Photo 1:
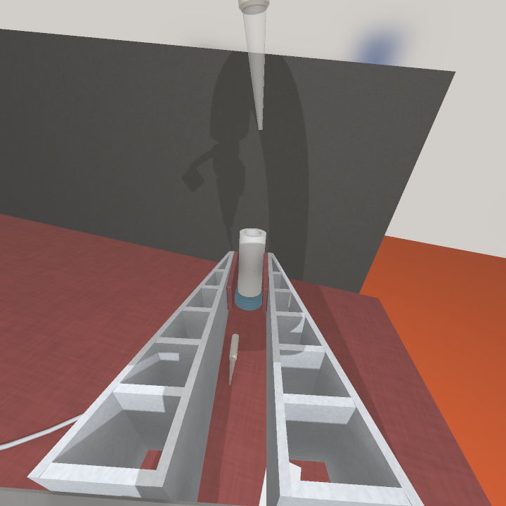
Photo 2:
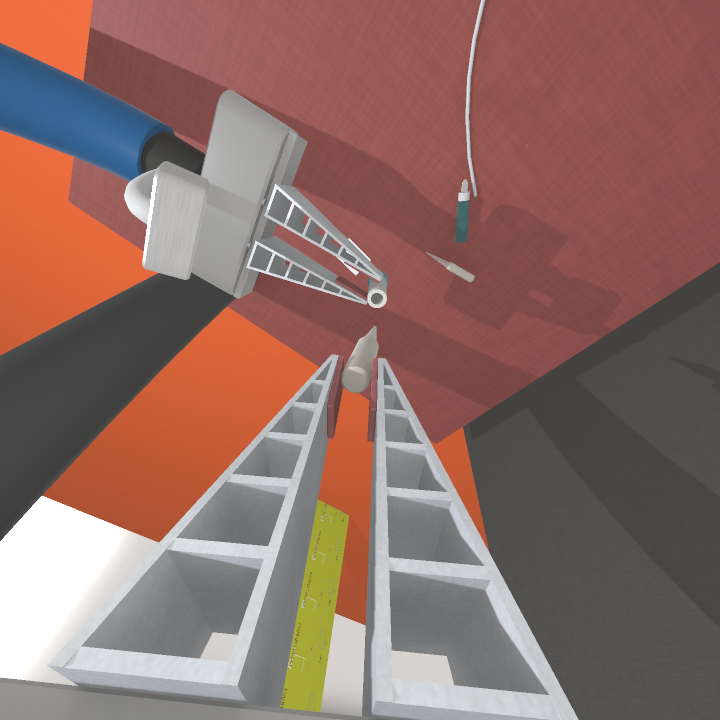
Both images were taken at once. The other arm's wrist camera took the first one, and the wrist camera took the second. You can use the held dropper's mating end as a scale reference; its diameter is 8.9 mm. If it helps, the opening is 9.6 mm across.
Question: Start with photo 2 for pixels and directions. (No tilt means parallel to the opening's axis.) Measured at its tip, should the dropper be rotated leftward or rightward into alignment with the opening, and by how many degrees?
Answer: Leftward, 5°
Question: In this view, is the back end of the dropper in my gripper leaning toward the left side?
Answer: Yes
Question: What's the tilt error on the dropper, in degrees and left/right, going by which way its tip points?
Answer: 5° right
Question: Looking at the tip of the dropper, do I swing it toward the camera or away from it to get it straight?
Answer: Toward
